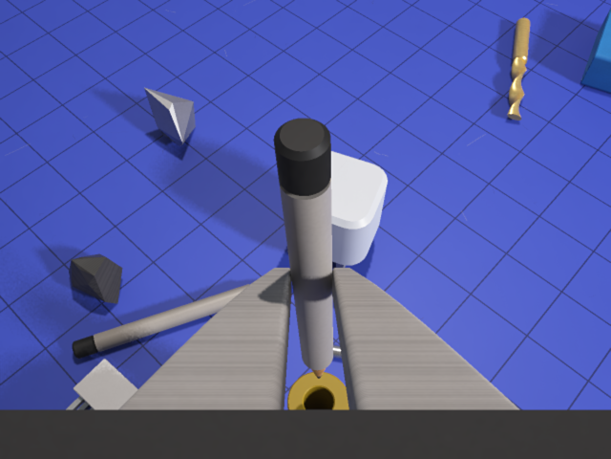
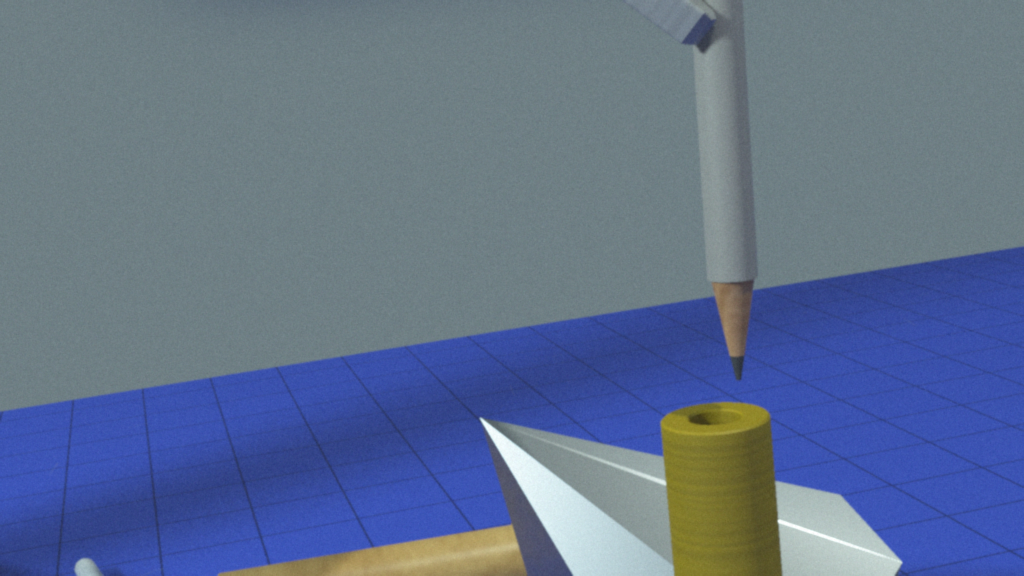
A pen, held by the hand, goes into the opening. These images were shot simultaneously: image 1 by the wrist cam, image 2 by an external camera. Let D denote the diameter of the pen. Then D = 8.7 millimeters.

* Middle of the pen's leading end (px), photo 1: (318, 377)
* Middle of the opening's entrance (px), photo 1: (318, 401)
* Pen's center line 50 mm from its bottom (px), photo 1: (313, 303)
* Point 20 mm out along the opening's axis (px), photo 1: (320, 379)
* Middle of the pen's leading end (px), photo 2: (738, 380)
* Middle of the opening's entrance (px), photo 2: (715, 416)
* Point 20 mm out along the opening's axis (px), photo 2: (705, 306)
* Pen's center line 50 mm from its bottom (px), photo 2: (721, 91)
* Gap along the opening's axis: 7 mm
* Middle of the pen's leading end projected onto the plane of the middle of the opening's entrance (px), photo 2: (741, 418)
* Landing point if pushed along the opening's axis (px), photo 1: (318, 385)

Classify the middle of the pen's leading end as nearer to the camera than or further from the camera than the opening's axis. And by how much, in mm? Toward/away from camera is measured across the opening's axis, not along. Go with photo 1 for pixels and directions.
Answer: Further, 5 mm

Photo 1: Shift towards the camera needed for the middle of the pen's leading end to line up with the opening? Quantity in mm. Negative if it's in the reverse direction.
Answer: 5

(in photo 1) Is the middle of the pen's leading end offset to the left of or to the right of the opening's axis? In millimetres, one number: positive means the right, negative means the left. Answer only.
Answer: 0

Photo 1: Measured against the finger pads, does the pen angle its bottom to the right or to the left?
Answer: Right
